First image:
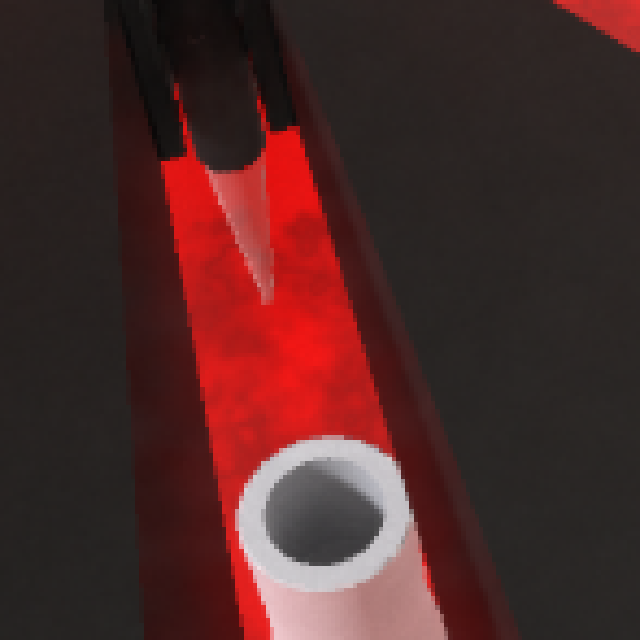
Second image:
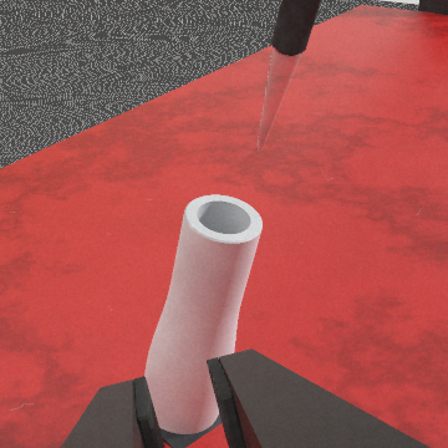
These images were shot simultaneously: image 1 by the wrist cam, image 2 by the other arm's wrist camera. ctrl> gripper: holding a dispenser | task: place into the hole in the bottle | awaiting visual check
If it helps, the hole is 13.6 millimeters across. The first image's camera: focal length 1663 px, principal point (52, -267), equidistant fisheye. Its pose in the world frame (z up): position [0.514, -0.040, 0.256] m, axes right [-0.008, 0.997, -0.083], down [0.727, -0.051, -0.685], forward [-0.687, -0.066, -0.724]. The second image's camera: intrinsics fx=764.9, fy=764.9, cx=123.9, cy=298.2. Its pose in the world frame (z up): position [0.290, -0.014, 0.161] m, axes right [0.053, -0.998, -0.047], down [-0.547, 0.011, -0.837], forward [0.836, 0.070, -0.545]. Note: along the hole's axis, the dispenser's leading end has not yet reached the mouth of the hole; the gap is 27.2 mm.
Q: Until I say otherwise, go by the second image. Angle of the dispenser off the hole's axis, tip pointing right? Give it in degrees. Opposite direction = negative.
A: -1
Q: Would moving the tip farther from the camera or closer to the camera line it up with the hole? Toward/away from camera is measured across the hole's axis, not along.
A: farther
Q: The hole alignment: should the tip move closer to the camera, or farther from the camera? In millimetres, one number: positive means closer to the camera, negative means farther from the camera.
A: -11.3
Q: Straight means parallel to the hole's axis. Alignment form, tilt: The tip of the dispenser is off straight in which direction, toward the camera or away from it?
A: The tip is off straight by 4° away from the camera.
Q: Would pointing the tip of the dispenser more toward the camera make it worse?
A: No
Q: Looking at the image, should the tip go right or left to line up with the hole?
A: left
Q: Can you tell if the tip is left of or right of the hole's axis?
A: right
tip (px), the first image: (269, 299)
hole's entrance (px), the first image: (324, 511)
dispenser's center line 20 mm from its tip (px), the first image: (237, 174)
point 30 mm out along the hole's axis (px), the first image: (291, 382)
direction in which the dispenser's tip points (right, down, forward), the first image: [0.24, 0.82, 0.52]
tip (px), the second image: (259, 149)
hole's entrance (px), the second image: (223, 217)
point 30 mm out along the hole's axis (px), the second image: (249, 108)
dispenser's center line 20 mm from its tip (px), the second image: (282, 64)
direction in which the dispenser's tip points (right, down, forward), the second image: [-0.10, 0.68, 0.73]
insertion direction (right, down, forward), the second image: [-0.10, 0.73, 0.68]
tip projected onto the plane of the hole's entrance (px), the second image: (233, 248)
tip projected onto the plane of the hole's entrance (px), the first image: (301, 422)
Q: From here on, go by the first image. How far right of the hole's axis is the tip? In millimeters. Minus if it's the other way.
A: 0.0
